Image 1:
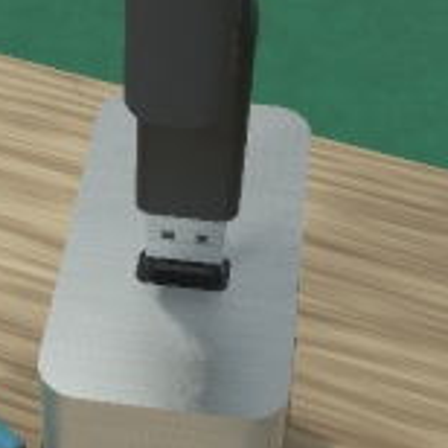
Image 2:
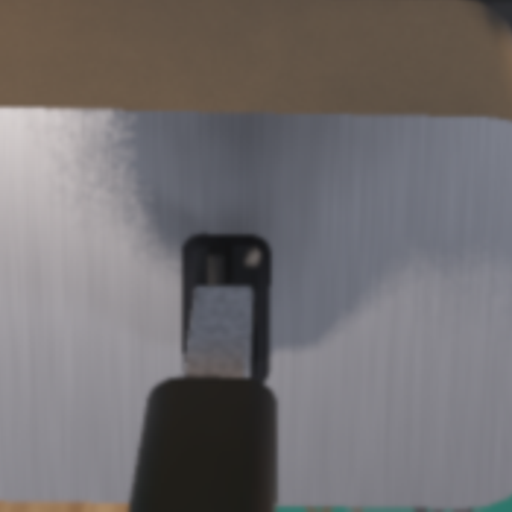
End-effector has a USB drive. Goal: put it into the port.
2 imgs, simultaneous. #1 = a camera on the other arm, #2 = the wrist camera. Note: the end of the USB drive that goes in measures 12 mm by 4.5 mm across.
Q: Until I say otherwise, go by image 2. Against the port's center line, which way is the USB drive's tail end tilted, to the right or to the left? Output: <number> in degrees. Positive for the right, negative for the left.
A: 0
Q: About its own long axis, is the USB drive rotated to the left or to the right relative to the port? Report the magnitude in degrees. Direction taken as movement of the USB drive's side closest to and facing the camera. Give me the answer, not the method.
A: 0 deg
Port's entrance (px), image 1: (183, 270)
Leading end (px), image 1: (185, 250)
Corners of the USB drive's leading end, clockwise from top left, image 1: (149, 235), (224, 244), (221, 265), (145, 256)
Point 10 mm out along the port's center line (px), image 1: (185, 227)
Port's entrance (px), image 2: (226, 312)
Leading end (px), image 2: (223, 349)
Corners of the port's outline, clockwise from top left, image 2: (194, 244), (258, 245), (257, 377), (195, 376)
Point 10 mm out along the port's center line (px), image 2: (217, 397)
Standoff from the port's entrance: 0.49 cm
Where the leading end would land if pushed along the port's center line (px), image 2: (228, 310)
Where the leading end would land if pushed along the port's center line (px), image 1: (184, 270)
